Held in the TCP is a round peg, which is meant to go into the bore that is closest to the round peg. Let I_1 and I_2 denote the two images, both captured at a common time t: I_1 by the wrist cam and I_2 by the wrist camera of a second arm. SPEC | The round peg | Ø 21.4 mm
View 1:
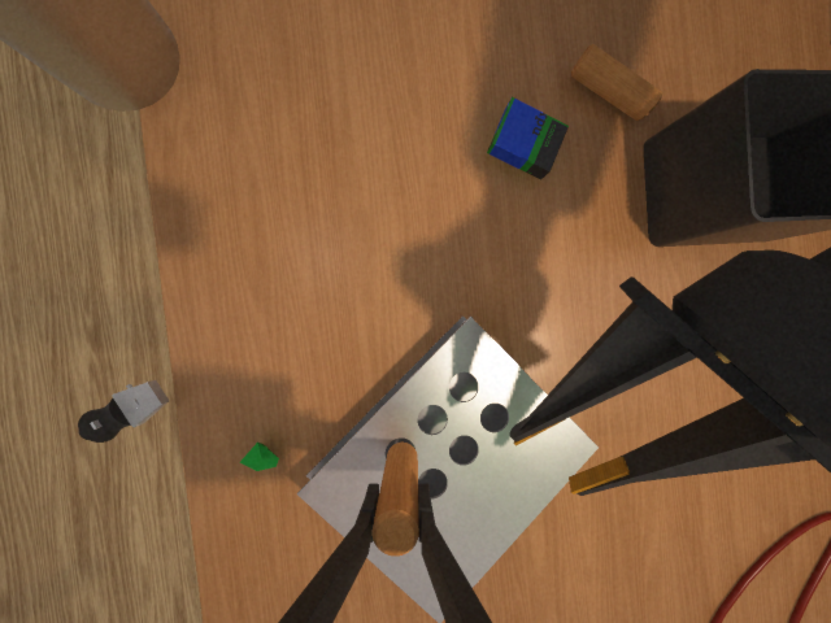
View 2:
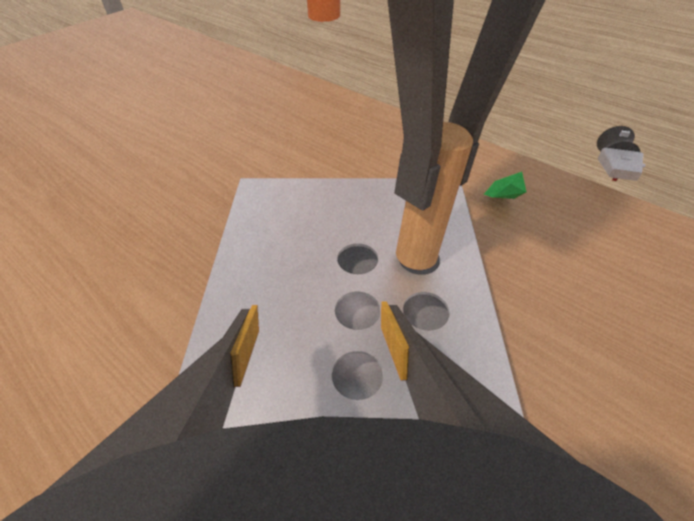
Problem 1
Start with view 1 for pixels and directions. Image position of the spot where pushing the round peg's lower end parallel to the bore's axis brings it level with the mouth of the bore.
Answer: (402, 455)

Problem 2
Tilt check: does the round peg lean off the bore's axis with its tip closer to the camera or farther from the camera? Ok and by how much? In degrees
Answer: 1° farther

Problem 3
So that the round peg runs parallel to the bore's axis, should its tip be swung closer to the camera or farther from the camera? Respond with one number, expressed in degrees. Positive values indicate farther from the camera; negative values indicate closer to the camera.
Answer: -1

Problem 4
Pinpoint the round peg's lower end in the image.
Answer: (402, 456)

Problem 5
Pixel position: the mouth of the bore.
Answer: (400, 453)

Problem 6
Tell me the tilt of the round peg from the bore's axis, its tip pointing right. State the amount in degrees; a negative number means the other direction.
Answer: 5

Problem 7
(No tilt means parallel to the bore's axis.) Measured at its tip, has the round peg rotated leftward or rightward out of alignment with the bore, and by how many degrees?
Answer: Rightward, 5°

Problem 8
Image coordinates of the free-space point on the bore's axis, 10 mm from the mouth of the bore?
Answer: (401, 460)

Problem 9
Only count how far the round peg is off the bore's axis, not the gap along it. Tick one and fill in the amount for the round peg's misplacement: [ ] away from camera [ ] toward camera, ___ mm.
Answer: Away from camera, 2 mm

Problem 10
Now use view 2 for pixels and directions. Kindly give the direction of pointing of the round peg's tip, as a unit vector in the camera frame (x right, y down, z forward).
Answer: [-0.05, 0.70, 0.71]

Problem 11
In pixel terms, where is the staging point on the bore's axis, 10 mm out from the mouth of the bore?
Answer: (421, 245)

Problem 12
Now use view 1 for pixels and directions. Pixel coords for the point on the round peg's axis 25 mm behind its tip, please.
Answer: (400, 477)

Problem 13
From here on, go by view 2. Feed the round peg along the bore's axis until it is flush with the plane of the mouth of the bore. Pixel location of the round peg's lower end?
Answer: (415, 258)

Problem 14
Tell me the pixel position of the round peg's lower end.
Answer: (415, 257)

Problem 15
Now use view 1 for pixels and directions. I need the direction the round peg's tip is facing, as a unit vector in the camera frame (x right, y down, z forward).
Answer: [0.00, 0.00, 1.00]

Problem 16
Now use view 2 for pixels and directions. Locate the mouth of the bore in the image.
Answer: (419, 258)

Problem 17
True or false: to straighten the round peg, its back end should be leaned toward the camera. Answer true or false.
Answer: true

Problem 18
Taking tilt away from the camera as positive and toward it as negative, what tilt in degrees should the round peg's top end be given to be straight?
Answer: -4°
